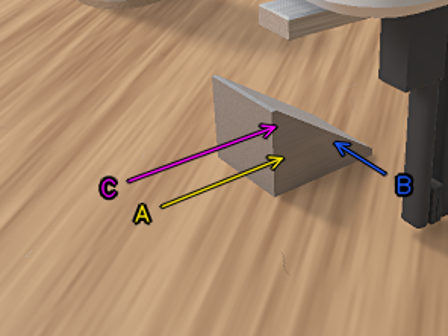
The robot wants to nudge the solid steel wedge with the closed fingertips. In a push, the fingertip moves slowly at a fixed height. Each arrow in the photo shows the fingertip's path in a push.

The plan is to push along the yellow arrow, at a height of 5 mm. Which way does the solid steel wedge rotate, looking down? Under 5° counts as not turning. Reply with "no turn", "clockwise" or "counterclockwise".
counterclockwise
